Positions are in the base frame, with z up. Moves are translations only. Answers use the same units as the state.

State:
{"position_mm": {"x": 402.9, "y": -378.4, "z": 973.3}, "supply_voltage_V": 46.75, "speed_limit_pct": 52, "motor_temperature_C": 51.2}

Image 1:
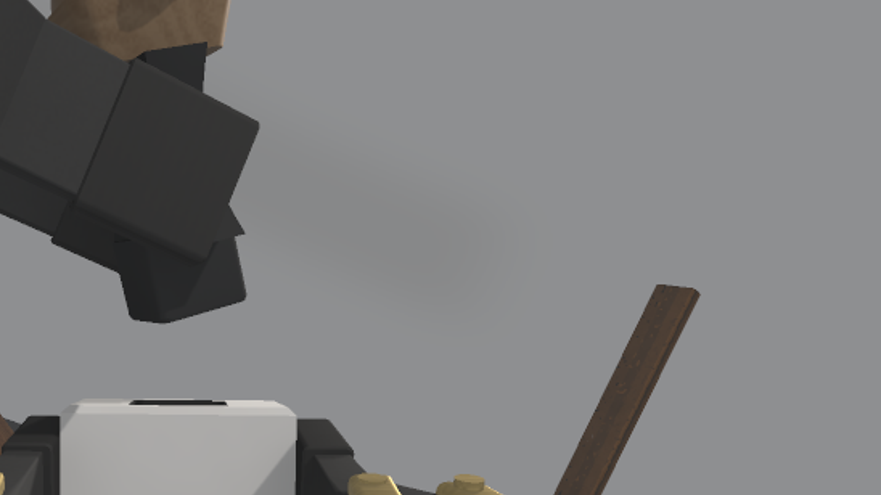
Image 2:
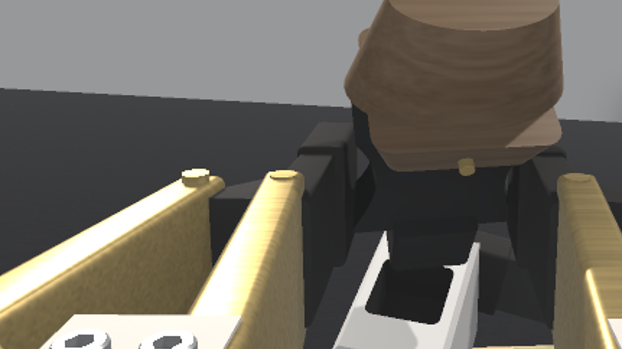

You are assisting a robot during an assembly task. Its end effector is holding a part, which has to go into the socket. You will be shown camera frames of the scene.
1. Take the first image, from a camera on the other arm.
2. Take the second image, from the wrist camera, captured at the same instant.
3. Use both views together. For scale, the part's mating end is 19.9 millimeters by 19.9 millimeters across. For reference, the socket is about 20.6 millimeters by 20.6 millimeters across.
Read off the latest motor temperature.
51.2 C
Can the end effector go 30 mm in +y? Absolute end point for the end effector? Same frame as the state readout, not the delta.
{"x": 402.9, "y": -348.4, "z": 973.3}
